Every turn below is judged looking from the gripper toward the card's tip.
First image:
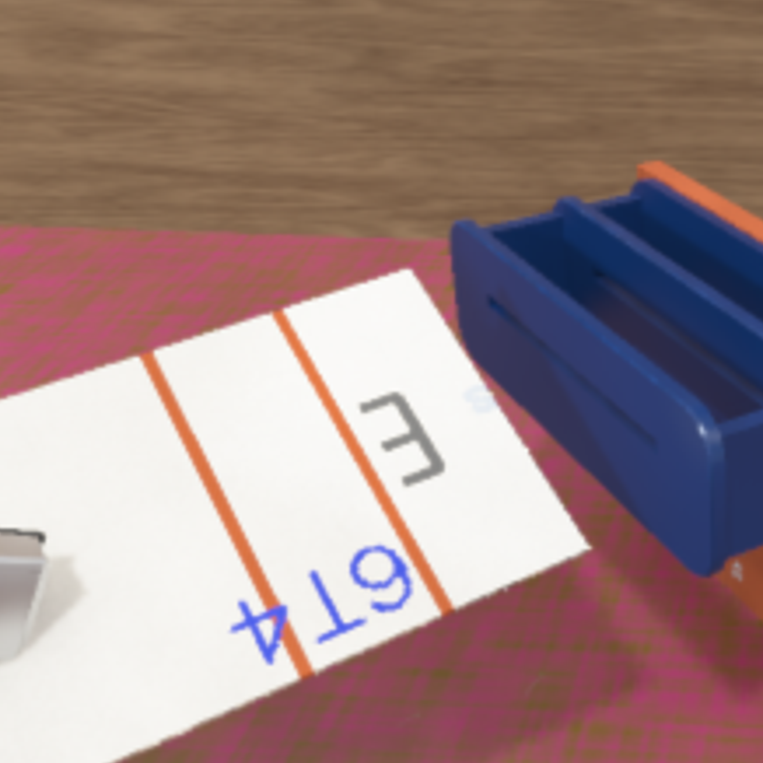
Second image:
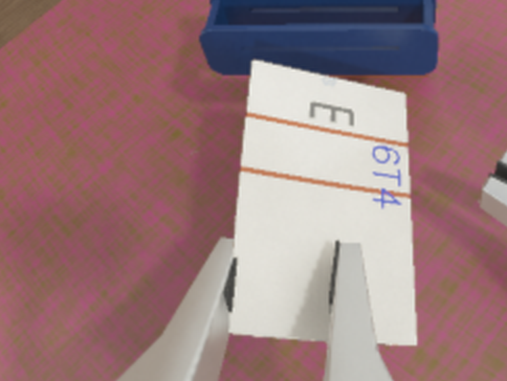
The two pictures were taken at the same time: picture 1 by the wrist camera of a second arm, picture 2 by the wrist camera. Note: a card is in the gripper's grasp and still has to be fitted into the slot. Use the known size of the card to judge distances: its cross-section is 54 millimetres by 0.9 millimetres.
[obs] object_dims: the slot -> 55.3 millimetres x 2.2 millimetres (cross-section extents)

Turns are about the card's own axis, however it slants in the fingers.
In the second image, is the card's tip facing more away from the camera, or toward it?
away
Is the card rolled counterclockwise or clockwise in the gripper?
clockwise
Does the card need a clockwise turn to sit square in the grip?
no
